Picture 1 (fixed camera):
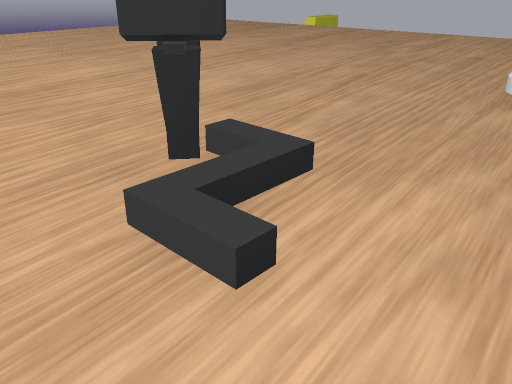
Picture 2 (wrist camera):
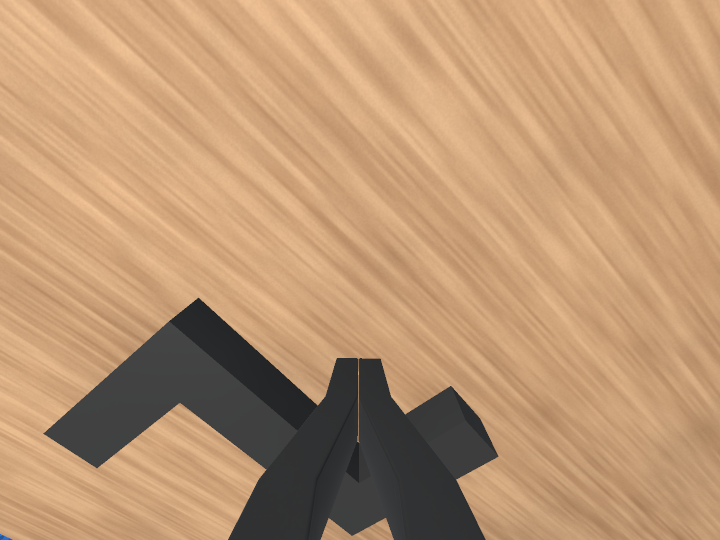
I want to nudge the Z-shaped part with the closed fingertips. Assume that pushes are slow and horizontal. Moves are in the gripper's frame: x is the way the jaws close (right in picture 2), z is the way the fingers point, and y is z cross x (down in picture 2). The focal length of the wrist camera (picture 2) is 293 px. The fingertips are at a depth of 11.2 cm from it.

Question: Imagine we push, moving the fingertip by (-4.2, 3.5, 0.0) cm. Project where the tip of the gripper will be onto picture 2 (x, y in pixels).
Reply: (257, 447)

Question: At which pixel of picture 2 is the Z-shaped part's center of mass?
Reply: (280, 425)

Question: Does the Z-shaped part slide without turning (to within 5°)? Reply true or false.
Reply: true

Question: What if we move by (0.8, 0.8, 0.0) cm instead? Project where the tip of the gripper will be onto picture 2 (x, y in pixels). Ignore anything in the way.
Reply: (377, 395)
